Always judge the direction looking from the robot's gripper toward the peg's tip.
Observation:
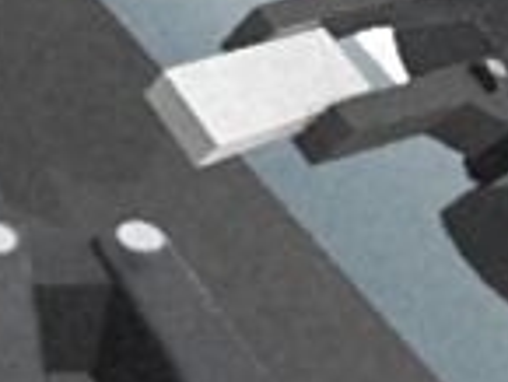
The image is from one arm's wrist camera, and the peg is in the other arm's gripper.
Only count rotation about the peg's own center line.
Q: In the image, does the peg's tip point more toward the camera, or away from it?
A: Toward
